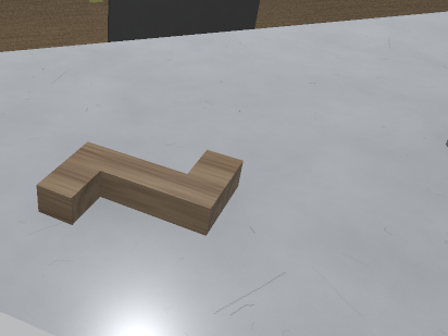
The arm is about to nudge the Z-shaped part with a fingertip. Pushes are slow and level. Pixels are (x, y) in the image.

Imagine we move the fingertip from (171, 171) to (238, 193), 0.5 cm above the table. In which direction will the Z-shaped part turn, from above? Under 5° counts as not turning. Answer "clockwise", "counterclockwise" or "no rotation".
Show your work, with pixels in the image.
In the image, it goes mostly right.
The center of mass is at (142, 185). Projected to the push's height, it's at (142, 191).
The push's line passes above the center of mass.
Pushing right, above the center of mass, turns it clockwise.
Answer: clockwise
